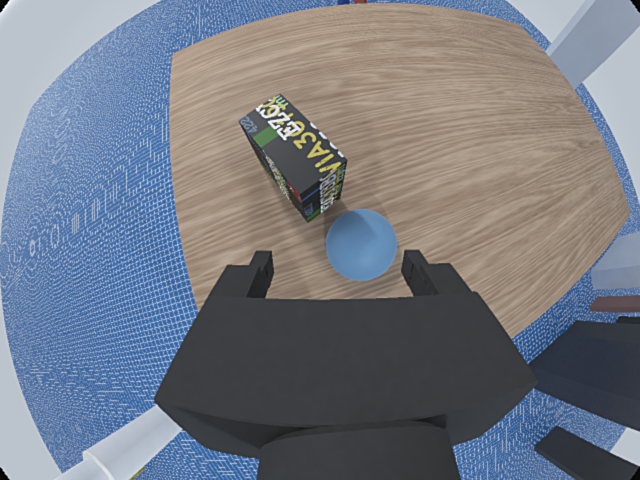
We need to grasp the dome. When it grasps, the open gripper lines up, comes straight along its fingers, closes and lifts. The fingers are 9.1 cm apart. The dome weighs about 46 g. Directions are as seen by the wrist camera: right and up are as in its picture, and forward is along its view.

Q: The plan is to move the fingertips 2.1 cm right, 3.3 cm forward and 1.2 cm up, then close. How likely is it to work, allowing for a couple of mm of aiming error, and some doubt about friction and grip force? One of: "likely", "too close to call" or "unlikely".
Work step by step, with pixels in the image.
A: Open fingertips: (306, 244) and (412, 243)
Their height above the table: 2.4 cm
Way in: clear.
The fingers overlap it by 1.2 cm from their tips.
They meet a corner or a slope.
That's too steep for friction to hold.
Answer: unlikely

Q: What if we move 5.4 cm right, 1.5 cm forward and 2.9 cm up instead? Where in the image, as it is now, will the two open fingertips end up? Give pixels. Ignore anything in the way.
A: (348, 221) and (455, 222)

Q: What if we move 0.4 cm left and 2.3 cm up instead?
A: (267, 228) and (397, 227)

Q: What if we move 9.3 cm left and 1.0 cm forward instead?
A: (169, 258) and (272, 260)

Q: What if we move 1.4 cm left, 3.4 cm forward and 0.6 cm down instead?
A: (264, 265) and (373, 264)

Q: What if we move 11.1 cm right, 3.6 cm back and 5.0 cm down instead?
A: (444, 342) and (536, 322)

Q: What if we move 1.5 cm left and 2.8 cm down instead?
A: (253, 300) and (380, 300)

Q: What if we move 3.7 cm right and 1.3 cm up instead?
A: (326, 243) and (447, 242)
